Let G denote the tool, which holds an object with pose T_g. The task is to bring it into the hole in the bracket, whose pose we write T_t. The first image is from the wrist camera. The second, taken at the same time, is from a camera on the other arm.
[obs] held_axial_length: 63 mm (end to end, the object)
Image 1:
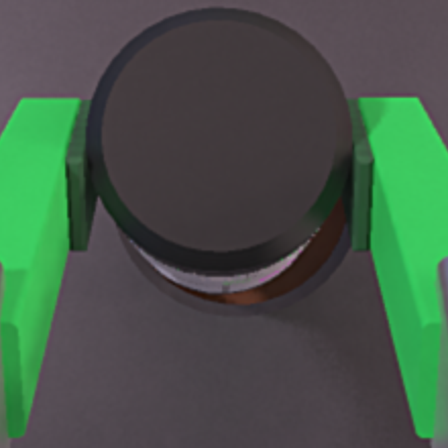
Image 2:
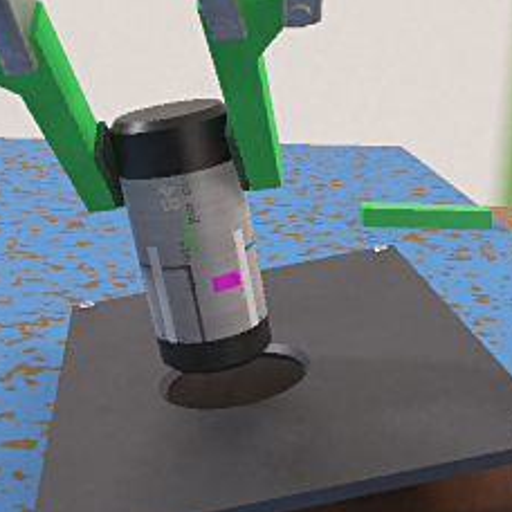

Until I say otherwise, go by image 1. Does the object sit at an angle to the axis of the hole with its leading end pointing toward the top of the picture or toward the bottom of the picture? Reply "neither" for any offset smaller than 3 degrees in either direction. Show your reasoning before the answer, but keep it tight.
Leading end at (220, 200)
50 mm back along its center line: (219, 151)
If it were straight, that would be at (220, 152)
The difference has a component of 0.6 px toward the top of the picture
At about 8.4 px/mm, that's 0.6 / 8.4 = 0.1 mm
Its back end leans asin(0.1 / 50) = 0° that way
=> neither
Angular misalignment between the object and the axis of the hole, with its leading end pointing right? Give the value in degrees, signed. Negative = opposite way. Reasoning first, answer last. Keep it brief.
Leading end at (220, 200)
50 mm back along its center line: (219, 151)
If it were straight, that would be at (220, 152)
The difference has a component of 1.6 px left
At about 8.49 px/mm, that's 1.6 / 8.49 = 0.2 mm
Its back end leans asin(0.2 / 50) = 0° that way
=> 0
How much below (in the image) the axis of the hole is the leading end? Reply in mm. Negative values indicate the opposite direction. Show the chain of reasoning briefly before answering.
Leading end at (220, 200), hole at (237, 188)
Gap along the axis ≈ 7.6 mm
Pushed straight in, it lands at (220, 205)
Its miss has a component of 17.1 px toward the bottom of the picture
Scale that way ≈ 6.11 px/mm
Offset = 17.1 / 6.11 = 2.8 mm
=> 2.8
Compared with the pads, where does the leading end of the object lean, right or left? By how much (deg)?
0 degrees
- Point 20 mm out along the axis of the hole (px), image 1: (238, 172)
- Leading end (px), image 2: (217, 353)
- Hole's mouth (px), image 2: (234, 374)
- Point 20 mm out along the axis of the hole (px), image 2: (220, 304)
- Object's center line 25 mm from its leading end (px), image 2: (199, 262)
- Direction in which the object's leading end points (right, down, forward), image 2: [0.16, 0.90, 0.41]
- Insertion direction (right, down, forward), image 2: [0.15, 0.90, 0.42]
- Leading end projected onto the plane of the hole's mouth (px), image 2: (223, 379)
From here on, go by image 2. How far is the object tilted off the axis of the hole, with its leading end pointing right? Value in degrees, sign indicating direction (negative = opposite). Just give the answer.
0
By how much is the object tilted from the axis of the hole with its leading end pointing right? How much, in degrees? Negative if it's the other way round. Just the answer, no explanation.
0
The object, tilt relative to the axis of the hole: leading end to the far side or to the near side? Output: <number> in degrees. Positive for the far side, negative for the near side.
0
